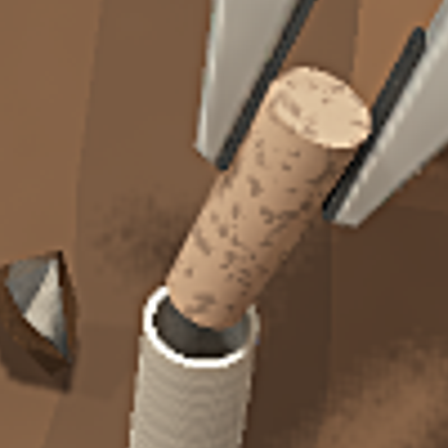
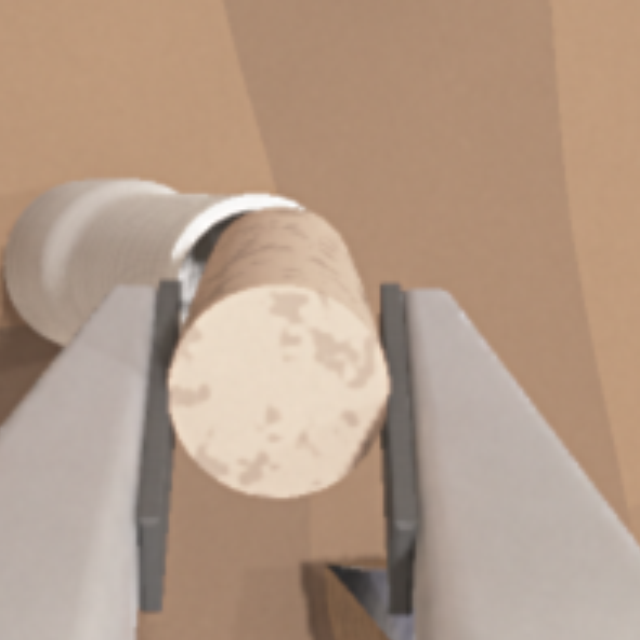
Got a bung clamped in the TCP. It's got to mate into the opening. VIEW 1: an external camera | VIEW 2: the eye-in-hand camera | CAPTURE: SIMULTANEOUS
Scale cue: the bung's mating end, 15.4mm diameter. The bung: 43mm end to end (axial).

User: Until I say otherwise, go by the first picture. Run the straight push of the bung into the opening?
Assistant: No. Swing the bung's back end 18 deg left and 7 deg closer to the camera, pivoting on its tip. Move the bung 2 mm farther from the camera. Then slide it straight in.
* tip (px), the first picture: [205, 296]
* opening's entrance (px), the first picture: [201, 322]
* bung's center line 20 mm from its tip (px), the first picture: [256, 211]
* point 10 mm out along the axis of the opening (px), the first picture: [207, 282]
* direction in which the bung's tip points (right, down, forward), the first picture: [-0.38, 0.69, 0.62]
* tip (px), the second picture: [280, 275]
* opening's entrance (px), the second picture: [257, 289]
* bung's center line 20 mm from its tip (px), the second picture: [279, 322]
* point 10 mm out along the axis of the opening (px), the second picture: [287, 294]
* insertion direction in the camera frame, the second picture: [-0.28, -0.04, 0.96]
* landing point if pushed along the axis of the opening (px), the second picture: [255, 272]
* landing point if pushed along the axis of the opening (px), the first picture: [200, 330]

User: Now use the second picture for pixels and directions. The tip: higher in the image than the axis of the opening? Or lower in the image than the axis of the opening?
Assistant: higher

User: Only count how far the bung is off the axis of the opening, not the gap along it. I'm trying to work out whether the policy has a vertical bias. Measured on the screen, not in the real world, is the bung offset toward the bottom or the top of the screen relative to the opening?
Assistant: Top

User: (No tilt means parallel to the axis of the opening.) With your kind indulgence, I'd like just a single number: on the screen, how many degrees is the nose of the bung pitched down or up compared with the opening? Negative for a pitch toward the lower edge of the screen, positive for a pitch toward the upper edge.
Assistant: +12°
